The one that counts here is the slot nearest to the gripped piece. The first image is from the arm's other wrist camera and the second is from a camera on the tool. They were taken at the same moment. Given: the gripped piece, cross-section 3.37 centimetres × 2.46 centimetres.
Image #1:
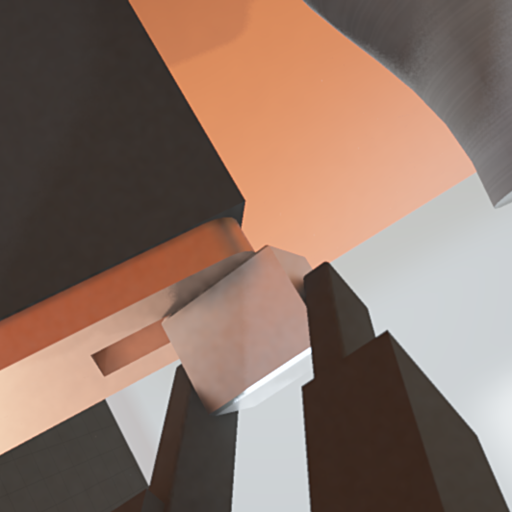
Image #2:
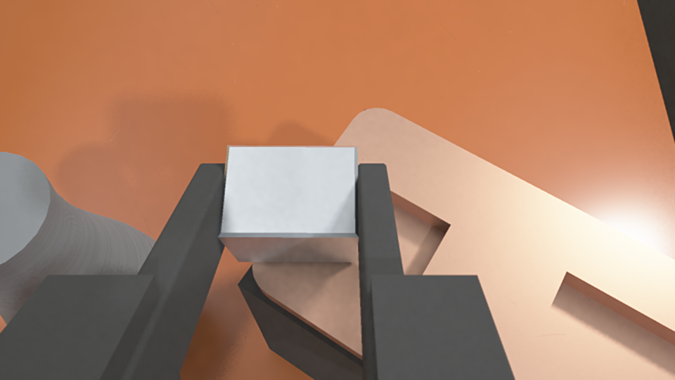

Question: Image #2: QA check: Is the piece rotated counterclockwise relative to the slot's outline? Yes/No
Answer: Yes
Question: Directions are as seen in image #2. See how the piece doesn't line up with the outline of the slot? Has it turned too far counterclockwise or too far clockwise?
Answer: counterclockwise
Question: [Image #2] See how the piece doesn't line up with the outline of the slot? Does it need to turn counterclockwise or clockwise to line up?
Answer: clockwise
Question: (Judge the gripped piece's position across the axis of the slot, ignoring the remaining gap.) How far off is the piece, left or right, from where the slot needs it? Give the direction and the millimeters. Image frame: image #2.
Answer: 24.0 mm left
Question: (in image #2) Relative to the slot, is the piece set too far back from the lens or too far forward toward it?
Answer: Too far back from the lens, 2.3 mm.
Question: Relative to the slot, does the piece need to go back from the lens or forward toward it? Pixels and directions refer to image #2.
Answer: Forward toward the lens, 2.3 mm.
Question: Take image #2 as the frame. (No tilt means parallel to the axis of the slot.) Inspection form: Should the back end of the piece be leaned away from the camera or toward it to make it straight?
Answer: The back end should be leaned 2° away from the camera.
